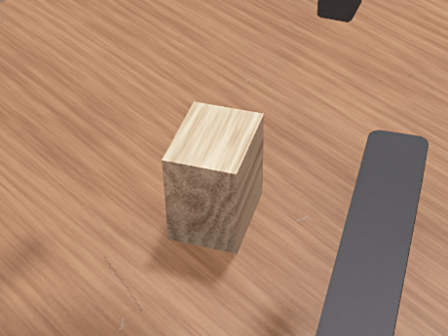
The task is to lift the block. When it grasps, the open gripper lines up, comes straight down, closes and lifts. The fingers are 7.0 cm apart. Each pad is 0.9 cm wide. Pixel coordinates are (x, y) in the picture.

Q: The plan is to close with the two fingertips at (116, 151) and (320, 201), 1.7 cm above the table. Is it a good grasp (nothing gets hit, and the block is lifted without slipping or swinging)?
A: Yes
